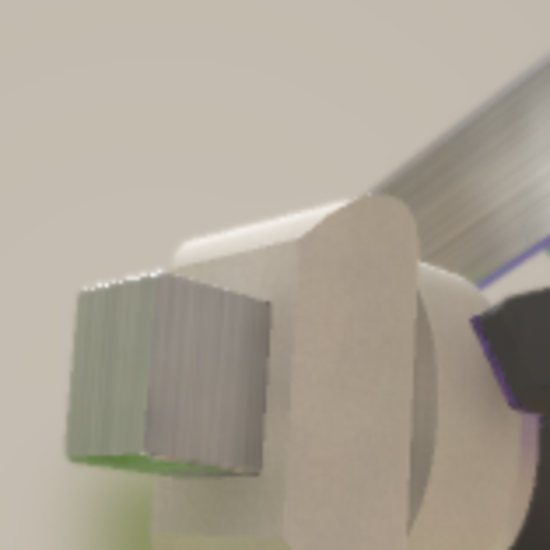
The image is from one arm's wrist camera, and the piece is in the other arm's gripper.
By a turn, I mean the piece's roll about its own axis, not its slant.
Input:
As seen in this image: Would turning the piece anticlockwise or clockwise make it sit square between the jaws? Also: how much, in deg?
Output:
27 deg anticlockwise
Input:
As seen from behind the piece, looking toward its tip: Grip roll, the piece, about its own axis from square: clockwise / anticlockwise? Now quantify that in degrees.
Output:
27 deg anticlockwise
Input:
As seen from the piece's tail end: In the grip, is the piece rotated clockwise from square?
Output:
no
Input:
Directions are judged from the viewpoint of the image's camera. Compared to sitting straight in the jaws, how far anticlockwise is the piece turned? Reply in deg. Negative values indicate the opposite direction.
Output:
-27
